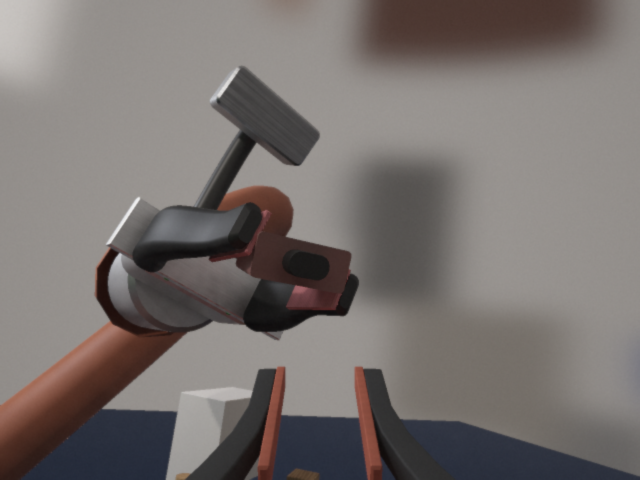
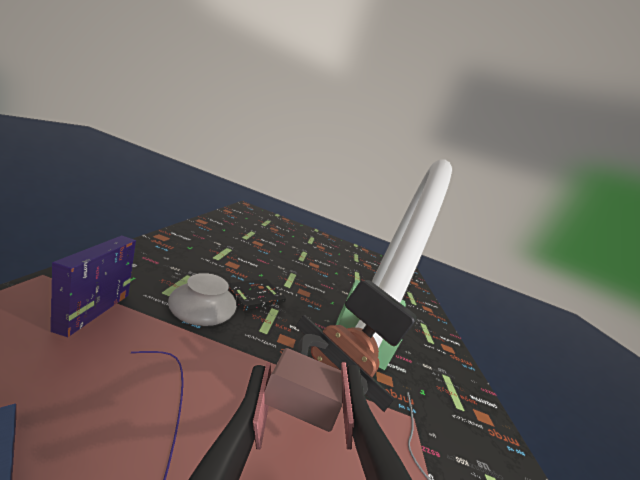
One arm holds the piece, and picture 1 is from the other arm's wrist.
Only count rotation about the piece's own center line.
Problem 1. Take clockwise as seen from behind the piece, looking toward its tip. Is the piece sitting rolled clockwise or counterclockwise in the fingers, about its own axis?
Clockwise

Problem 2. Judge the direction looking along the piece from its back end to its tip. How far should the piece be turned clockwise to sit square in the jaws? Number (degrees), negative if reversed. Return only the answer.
-20
